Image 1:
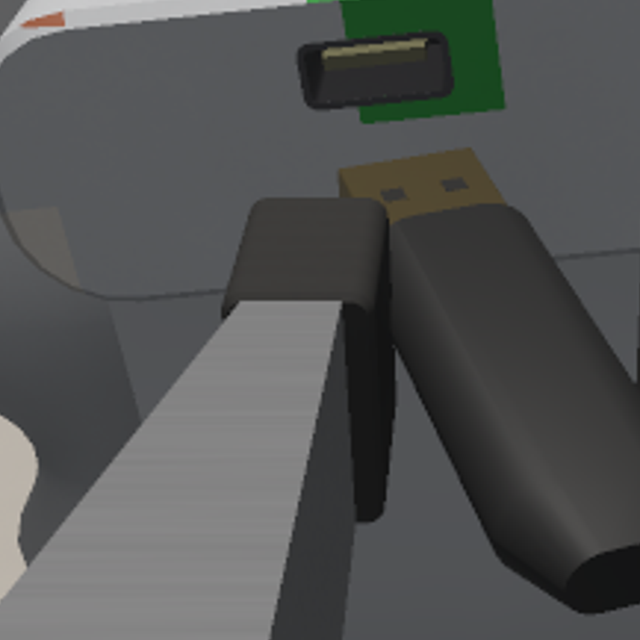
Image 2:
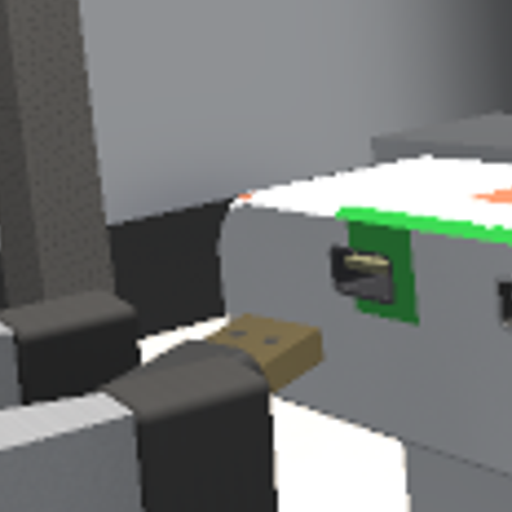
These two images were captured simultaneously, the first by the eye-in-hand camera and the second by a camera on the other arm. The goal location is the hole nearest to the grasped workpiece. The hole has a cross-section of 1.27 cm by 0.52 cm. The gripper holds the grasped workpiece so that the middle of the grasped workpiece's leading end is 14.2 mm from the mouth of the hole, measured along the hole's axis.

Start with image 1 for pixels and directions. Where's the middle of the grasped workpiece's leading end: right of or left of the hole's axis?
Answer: right
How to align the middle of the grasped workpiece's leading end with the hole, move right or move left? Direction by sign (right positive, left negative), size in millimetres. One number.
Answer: -4.1
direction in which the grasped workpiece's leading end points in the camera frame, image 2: [0.60, -0.27, 0.75]
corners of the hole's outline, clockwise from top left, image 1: [302, 51], [439, 37], [447, 89], [312, 104]
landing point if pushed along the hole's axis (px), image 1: [413, 112]
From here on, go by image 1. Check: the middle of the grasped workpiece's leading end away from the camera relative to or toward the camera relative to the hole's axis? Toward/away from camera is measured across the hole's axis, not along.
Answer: away
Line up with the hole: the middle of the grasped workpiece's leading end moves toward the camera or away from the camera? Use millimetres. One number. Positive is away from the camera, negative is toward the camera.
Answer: -3.4
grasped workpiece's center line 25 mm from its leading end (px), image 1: [499, 343]
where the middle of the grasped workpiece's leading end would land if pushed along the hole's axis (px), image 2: [378, 311]
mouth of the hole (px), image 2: [361, 274]
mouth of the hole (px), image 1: [375, 71]
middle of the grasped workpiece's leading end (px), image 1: [405, 178]
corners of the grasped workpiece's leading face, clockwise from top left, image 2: [245, 312], [321, 326], [325, 360], [249, 344]
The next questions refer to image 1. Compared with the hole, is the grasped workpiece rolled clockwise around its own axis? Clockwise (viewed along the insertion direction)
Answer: yes
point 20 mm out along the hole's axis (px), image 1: [358, 164]
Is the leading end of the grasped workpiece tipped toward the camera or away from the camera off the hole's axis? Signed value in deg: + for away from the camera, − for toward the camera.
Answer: -2
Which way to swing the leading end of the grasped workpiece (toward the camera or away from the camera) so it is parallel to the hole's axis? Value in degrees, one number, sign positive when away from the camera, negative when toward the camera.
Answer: 2
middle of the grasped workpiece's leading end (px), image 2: [284, 336]
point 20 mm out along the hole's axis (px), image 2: [228, 307]
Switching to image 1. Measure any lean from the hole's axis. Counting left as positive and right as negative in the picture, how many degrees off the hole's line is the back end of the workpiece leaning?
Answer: -20°
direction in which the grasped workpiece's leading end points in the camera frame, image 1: [-0.33, -0.58, 0.75]
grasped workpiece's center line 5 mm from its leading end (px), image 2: [259, 351]
